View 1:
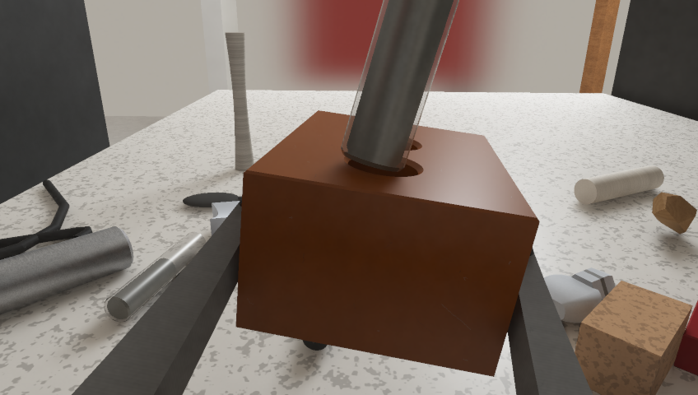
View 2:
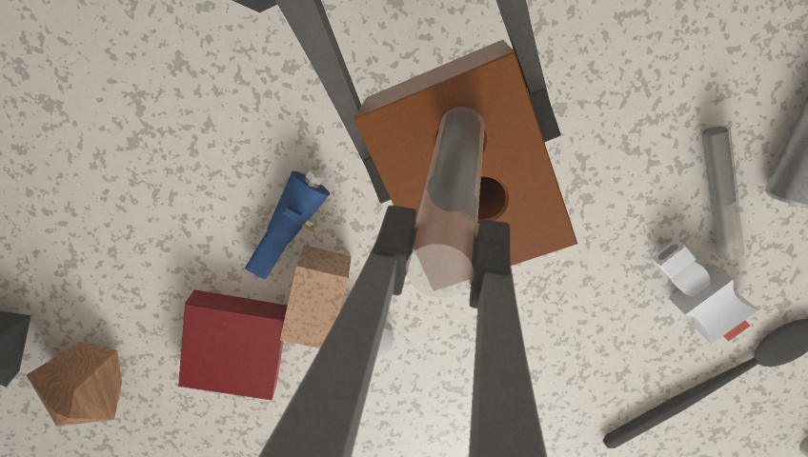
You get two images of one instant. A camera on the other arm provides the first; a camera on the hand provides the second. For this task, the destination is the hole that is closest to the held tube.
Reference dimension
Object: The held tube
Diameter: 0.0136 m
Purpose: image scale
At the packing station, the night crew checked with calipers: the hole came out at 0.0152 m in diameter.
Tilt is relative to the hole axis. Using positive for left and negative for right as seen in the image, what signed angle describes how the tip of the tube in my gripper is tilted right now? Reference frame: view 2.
-5°
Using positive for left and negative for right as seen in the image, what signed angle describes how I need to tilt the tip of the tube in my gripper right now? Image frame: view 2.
5°
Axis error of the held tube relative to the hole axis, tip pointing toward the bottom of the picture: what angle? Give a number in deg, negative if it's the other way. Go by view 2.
-9
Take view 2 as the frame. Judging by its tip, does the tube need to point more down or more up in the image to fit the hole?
down
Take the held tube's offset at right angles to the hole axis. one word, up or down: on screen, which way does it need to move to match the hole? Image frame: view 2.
down
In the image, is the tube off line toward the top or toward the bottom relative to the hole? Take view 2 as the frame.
Toward the top
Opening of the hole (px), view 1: x=383, y=163
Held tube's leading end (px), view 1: x=371, y=161
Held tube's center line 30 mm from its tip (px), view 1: x=417, y=10
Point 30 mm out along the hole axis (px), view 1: x=407, y=13
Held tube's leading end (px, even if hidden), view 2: x=462, y=126
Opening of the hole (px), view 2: x=459, y=140
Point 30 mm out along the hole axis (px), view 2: x=462, y=171
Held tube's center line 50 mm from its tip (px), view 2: x=448, y=212
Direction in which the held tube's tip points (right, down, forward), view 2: [0.15, -0.56, 0.82]
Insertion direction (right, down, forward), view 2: [0.06, -0.42, 0.91]
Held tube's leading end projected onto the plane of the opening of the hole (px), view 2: x=462, y=125
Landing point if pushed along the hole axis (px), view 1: x=370, y=167
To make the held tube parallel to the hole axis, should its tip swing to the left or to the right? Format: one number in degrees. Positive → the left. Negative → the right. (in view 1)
-8
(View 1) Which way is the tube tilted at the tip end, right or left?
Left
